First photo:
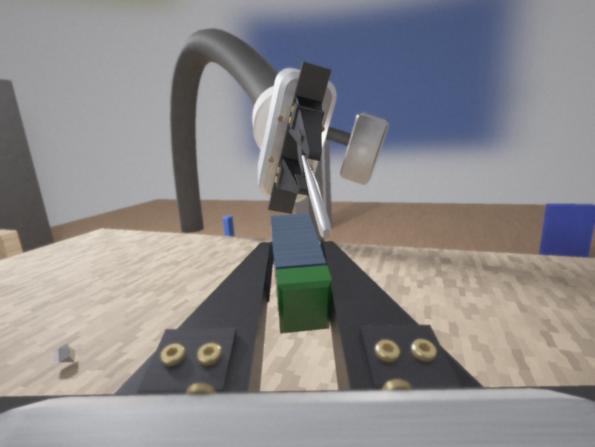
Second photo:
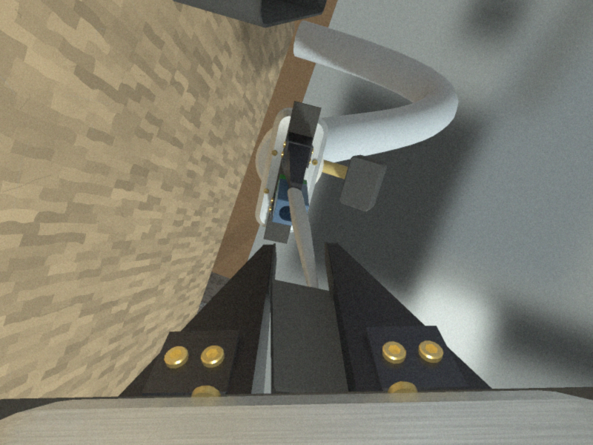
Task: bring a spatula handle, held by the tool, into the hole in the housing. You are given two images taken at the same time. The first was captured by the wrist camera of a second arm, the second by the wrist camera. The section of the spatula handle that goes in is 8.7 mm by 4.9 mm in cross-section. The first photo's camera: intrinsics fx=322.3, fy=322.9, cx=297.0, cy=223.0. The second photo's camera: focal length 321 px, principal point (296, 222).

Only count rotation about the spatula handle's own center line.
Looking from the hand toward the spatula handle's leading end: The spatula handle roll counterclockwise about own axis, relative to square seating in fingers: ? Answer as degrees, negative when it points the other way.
-19

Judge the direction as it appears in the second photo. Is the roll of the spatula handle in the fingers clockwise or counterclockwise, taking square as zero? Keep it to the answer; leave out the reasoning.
Clockwise
